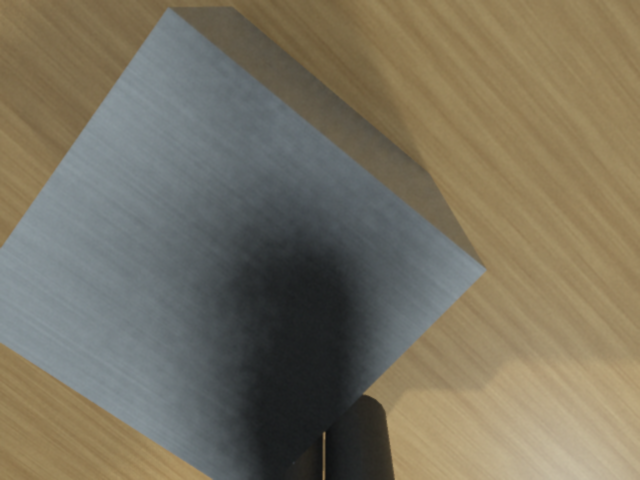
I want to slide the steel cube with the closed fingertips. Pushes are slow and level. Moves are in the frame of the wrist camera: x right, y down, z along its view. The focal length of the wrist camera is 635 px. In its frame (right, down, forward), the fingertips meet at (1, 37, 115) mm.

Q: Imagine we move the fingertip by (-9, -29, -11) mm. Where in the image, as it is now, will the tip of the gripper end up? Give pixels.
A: (272, 289)

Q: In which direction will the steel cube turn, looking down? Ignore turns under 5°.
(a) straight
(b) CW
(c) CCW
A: b

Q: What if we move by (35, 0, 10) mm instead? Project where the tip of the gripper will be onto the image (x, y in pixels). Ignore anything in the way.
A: (502, 427)
